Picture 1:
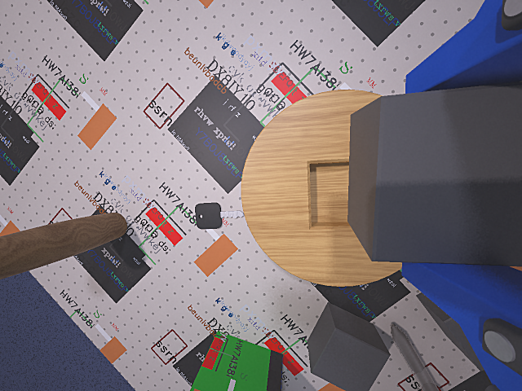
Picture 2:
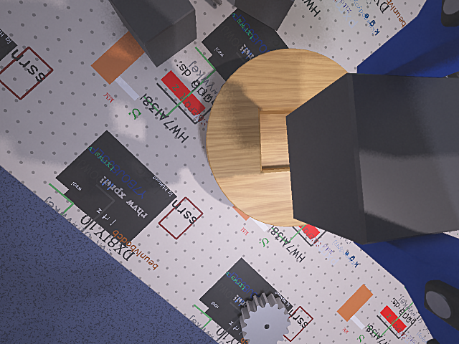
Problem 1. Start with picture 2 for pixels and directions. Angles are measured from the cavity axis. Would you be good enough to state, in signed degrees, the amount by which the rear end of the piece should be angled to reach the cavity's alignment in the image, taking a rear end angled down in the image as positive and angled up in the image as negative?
+7.7°
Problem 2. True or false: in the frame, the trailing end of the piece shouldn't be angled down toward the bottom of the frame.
False
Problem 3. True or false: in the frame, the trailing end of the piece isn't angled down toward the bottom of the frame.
True
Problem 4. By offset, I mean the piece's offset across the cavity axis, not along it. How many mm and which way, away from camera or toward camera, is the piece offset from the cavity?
9.7 mm toward the camera.
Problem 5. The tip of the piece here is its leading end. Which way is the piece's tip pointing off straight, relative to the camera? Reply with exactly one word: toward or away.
toward
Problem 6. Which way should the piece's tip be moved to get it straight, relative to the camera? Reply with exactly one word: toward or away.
away
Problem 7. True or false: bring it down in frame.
False
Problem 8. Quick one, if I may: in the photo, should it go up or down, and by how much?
Up, 16.5 mm
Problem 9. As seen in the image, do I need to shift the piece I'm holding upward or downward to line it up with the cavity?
upward
